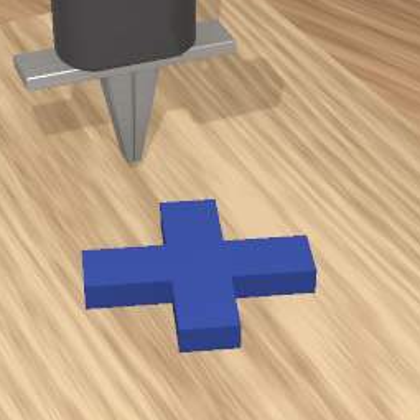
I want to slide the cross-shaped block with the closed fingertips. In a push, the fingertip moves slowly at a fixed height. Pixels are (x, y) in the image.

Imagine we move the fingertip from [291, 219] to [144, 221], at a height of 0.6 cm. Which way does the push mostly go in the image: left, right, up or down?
left

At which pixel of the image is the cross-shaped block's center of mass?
[198, 271]

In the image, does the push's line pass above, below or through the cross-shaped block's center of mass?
Above it

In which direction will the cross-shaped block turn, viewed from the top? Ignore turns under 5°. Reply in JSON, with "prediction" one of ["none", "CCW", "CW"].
{"prediction": "CCW"}
